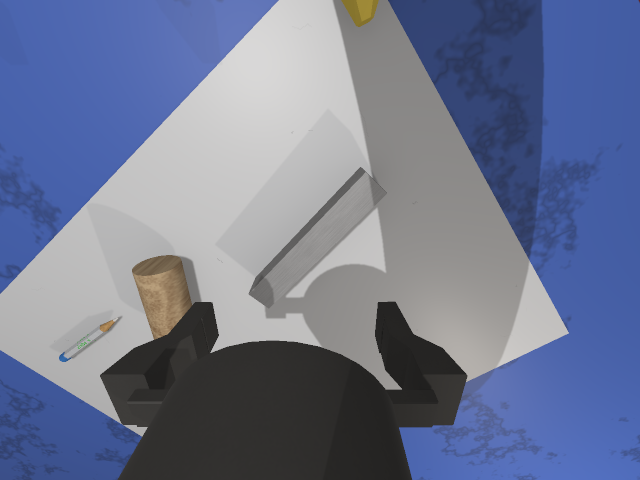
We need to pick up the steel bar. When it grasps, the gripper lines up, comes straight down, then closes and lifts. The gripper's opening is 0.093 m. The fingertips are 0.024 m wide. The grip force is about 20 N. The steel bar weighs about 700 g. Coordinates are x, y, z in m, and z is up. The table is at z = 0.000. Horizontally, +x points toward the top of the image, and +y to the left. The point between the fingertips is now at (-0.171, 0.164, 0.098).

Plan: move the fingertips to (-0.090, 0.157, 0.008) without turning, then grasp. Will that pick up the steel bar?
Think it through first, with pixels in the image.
Open fingertips: (251, 156) and (371, 156)
Their height above the table: 0.008 m
Way in: clear.
The fingers overlap it by 0.020 m from their tips.
They only catch its edge, so the first finger pushes it aside.
Answer: No.

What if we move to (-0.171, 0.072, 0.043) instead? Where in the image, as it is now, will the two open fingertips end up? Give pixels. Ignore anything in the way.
(360, 272) and (482, 271)

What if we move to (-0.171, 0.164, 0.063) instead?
(233, 286) and (366, 286)

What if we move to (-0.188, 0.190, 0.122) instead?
(153, 375) and (332, 375)

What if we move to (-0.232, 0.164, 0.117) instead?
(220, 421) and (373, 421)

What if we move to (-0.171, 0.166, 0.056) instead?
(234, 280) and (362, 280)

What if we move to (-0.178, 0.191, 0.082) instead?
(184, 310) and (327, 310)

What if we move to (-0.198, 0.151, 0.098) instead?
(242, 353) and (392, 353)
